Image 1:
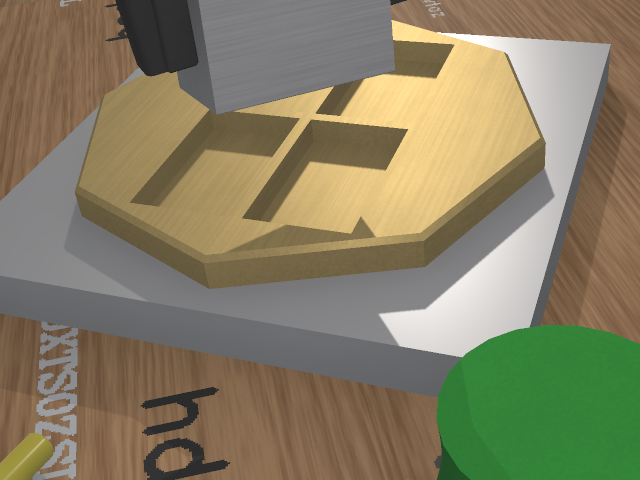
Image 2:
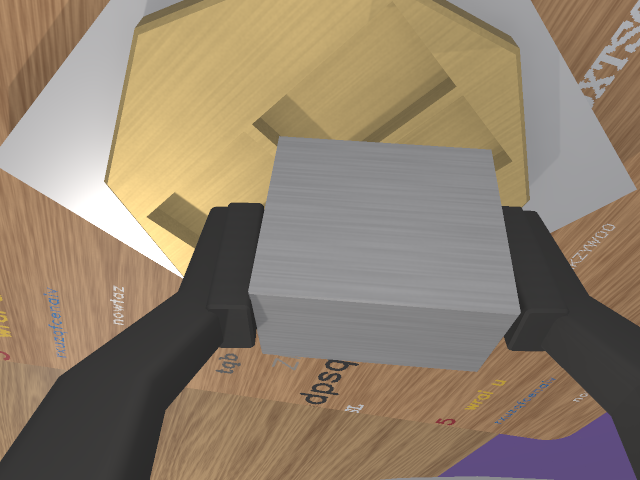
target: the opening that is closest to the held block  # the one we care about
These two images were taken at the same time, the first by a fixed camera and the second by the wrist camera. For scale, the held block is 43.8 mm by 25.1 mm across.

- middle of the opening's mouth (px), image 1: x=329, y=171
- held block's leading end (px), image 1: x=286, y=80
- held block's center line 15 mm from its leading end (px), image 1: x=278, y=16
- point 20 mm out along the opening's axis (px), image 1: x=321, y=99
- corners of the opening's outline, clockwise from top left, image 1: x=310, y=119, x=408, y=129, x=351, y=233, x=241, y=218
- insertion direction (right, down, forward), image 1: [0.10, 0.80, 0.60]
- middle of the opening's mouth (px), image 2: x=351, y=106
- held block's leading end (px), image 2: x=377, y=183
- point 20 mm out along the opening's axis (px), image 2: x=354, y=149
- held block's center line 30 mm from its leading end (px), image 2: x=375, y=298
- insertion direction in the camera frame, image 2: [0.00, -0.70, 0.72]
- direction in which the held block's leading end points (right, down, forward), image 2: [0.09, -0.80, 0.59]
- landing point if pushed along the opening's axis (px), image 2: x=370, y=127
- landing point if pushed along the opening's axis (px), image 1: x=297, y=167

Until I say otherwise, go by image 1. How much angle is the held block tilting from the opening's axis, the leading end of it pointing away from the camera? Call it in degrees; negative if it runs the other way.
-11

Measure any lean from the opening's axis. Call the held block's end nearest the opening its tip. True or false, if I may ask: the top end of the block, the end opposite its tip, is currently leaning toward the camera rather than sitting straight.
False

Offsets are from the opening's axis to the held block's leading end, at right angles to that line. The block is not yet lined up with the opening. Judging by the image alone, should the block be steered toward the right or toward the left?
Toward the right

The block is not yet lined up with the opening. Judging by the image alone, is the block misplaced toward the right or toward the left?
Toward the left

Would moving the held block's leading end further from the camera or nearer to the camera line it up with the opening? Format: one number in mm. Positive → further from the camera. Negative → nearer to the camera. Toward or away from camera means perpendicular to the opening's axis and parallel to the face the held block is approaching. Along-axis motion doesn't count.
-4

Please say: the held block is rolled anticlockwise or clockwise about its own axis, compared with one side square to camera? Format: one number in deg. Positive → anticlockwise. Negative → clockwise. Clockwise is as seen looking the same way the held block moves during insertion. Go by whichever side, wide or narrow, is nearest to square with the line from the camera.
22

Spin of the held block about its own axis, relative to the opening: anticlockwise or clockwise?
clockwise
